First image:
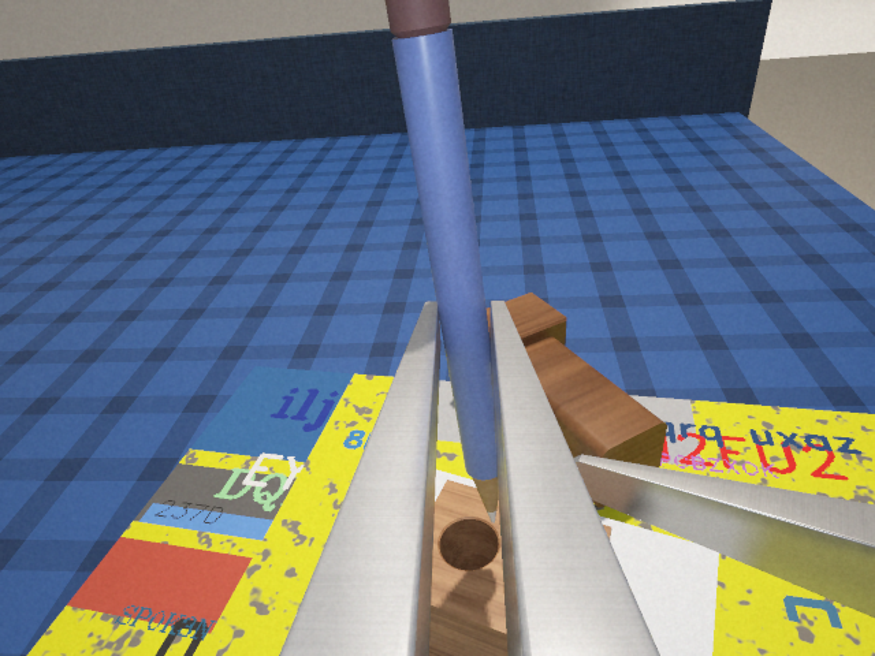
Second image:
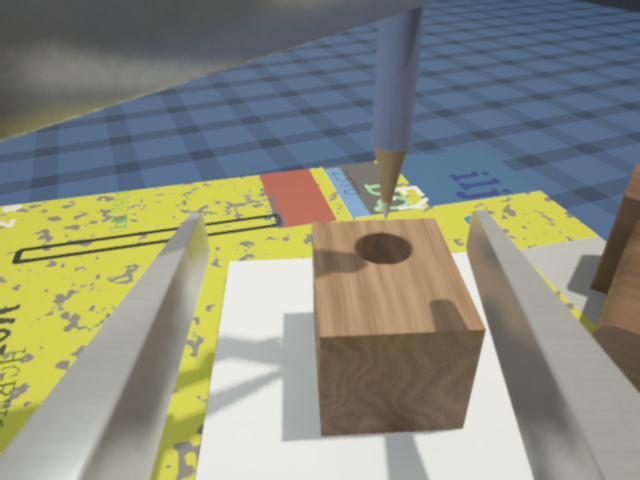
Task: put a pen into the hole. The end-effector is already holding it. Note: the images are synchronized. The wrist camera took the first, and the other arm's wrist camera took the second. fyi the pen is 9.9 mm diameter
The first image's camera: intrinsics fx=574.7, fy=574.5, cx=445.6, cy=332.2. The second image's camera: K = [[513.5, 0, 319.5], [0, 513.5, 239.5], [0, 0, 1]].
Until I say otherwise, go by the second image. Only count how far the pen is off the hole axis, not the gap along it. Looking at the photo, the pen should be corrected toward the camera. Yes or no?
No

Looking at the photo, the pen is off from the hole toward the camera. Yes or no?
Yes

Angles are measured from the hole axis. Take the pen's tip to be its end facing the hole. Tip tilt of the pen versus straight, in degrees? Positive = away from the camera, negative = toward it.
-5°
